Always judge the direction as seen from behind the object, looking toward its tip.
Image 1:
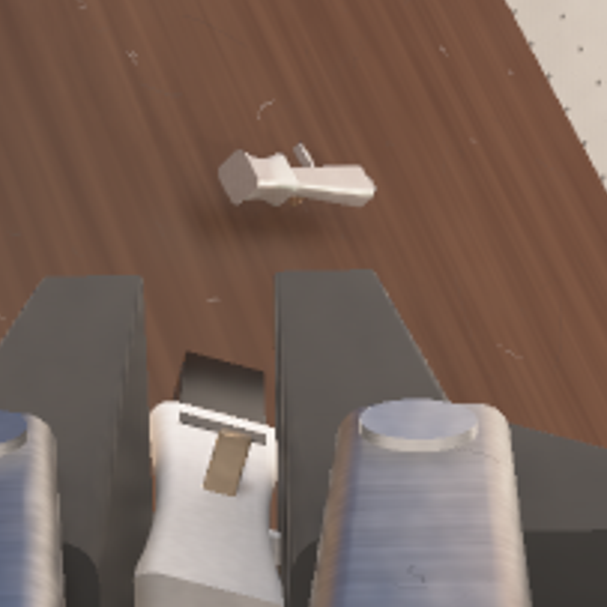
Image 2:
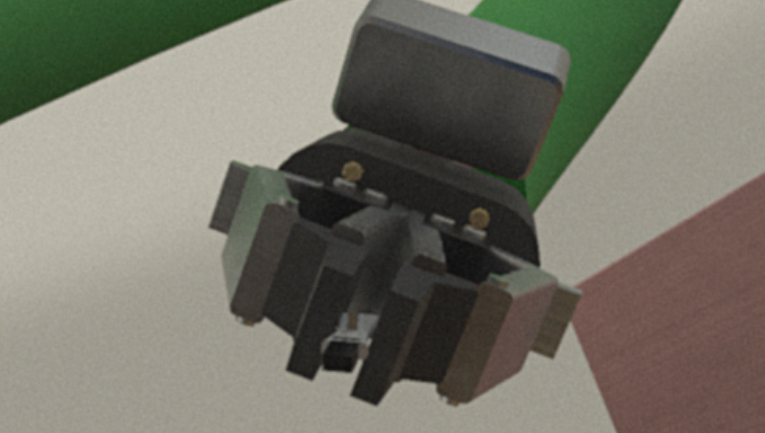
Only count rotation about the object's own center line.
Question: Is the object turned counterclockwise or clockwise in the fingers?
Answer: clockwise
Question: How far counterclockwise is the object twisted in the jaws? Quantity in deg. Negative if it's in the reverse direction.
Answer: -17.0
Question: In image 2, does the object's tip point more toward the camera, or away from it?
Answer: toward
